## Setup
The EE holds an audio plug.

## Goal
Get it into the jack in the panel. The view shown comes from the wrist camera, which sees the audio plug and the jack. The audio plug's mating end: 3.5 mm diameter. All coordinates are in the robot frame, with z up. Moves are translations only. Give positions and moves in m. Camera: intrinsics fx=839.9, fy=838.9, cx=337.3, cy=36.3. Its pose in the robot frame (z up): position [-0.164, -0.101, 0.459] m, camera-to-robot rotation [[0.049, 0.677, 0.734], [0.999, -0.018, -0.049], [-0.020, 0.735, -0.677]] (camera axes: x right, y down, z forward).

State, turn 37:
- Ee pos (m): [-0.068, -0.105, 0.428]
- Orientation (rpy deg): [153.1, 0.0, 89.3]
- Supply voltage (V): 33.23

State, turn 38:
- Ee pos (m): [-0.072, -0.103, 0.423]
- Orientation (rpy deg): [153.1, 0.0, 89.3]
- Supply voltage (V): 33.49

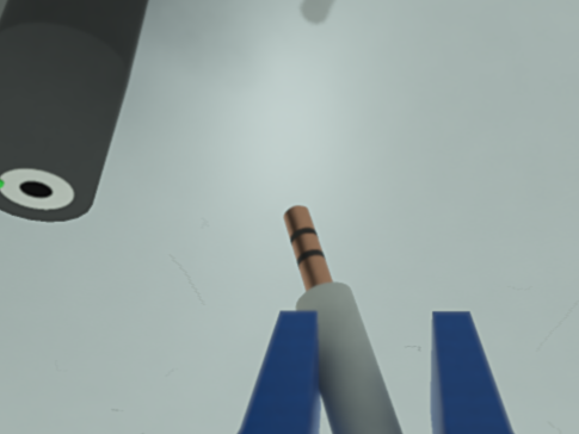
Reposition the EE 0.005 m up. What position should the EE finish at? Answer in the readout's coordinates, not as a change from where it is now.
[-0.072, -0.103, 0.428]
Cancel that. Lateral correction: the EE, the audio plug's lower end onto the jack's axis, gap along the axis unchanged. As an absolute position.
[-0.077, -0.136, 0.423]
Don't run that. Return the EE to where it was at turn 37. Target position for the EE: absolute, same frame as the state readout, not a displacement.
[-0.068, -0.105, 0.428]
